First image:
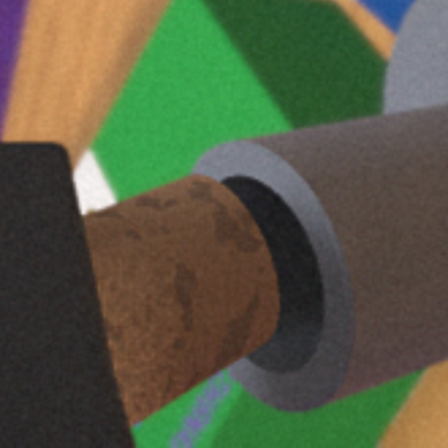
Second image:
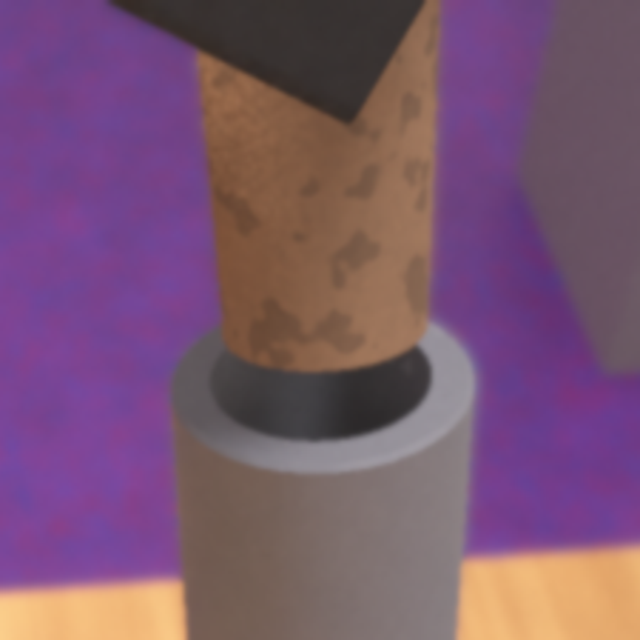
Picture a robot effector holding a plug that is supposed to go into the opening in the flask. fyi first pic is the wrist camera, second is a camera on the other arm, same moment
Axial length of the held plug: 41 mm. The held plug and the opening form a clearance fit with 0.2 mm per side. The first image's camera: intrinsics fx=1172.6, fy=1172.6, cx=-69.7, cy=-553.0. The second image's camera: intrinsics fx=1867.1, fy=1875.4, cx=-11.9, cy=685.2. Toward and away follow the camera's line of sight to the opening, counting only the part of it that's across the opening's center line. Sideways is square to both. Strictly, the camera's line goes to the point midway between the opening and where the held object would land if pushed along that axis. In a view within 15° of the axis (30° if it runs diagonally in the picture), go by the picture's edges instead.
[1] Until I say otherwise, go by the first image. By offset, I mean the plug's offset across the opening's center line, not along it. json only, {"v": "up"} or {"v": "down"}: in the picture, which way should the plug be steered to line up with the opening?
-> {"v": "down"}
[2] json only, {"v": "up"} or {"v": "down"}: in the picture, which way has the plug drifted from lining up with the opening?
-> {"v": "up"}
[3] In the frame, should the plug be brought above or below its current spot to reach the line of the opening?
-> Below
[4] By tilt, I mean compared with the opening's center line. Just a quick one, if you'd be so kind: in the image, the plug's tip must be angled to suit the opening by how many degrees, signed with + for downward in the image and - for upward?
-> +7.8°
